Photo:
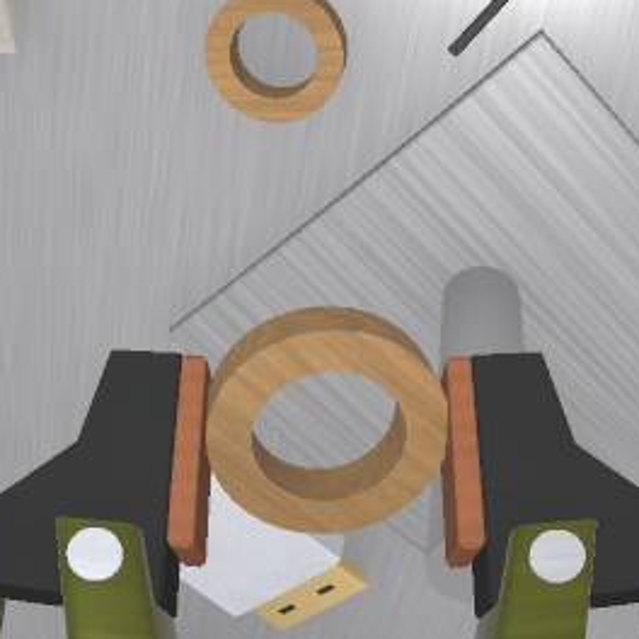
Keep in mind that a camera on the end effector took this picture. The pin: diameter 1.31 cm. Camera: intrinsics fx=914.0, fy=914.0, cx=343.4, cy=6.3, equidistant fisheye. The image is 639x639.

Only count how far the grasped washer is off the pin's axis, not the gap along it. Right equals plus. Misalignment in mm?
-17.9 mm

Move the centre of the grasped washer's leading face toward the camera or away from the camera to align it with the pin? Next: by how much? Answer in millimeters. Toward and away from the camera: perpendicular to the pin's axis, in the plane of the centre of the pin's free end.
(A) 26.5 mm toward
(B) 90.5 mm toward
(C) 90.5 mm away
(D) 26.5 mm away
D

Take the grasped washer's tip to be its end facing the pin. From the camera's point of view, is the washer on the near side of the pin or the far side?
The near side.

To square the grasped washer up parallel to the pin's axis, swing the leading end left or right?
right

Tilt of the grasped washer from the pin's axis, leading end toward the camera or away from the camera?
away

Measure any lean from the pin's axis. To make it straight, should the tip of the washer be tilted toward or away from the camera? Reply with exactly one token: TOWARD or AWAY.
TOWARD

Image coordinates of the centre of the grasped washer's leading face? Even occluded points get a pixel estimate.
(322, 408)

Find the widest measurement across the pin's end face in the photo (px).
116 px

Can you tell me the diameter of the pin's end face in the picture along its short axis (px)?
73 px

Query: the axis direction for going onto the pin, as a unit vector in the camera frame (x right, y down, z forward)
[0.12, -0.23, 0.97]

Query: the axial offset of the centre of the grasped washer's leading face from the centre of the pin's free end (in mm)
4.8 mm

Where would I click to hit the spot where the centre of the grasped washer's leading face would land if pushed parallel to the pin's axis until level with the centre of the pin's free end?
(329, 379)

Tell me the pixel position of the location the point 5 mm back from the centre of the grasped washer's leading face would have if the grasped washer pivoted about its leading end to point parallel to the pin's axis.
(314, 442)
